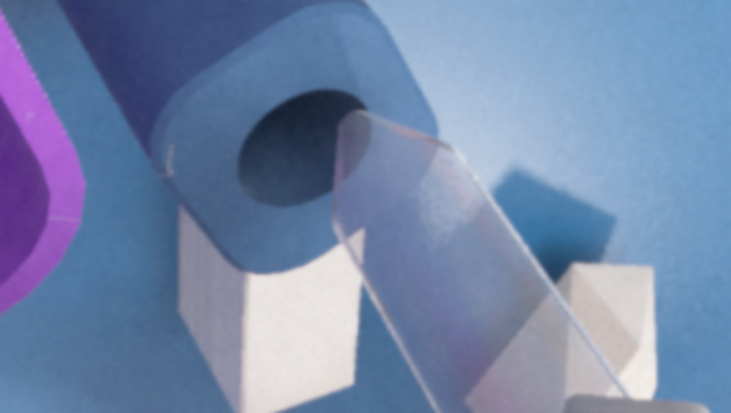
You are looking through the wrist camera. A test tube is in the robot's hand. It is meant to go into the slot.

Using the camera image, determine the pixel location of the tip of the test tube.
(355, 124)
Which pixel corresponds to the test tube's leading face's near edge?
(347, 113)
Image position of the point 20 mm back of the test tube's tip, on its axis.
(433, 248)
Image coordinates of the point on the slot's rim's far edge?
(335, 187)
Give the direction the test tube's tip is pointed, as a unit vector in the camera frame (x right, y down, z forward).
[-0.48, -0.48, 0.73]
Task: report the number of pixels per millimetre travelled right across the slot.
10.4
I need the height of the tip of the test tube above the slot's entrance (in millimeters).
0.3
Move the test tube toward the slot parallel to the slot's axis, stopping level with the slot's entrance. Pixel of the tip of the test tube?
(353, 122)
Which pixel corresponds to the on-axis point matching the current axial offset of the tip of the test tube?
(307, 150)
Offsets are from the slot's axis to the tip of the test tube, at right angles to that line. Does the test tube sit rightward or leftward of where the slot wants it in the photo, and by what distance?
Rightward, 5.2 mm
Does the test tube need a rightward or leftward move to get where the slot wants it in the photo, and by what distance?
Leftward, 5.2 mm
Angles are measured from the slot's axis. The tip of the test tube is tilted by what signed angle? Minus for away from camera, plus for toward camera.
-4°
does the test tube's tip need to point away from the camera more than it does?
no
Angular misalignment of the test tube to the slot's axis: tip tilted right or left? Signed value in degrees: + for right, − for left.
3
